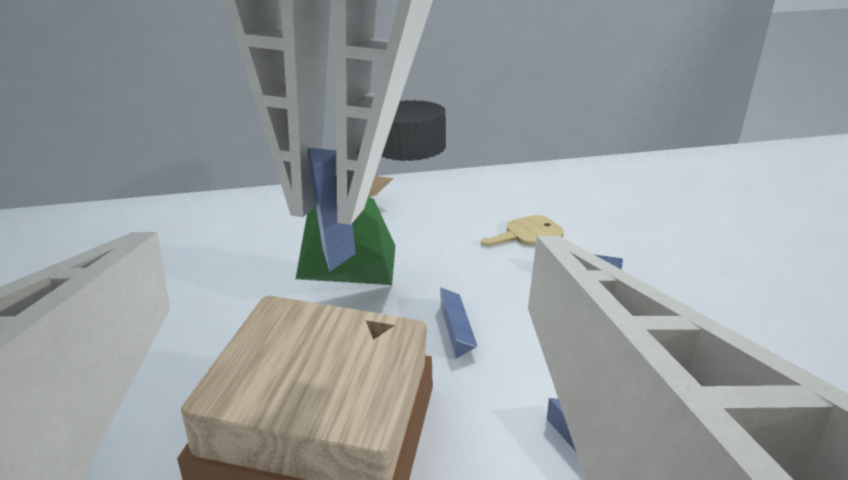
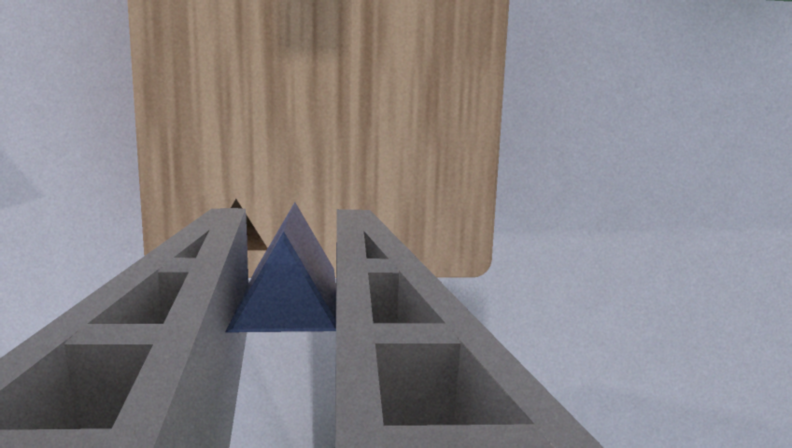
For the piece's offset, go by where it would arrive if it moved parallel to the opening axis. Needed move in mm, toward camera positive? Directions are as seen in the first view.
-4.5 mm
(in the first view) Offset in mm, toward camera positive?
4.5 mm
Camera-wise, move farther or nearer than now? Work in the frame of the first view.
Farther
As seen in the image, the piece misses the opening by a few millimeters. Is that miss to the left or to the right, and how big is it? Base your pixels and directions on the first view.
To the left, 12.9 mm
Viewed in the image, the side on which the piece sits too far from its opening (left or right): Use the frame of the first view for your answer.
Left
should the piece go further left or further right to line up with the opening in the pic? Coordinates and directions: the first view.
further right
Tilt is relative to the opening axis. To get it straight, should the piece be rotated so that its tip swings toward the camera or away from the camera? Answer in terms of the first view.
Toward the camera
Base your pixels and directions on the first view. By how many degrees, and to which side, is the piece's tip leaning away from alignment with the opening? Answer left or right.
4.1 degrees, right
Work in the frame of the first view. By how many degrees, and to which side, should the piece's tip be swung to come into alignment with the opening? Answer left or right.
4.1 degrees, left
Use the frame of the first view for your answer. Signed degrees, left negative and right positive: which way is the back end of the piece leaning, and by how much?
-4.1°
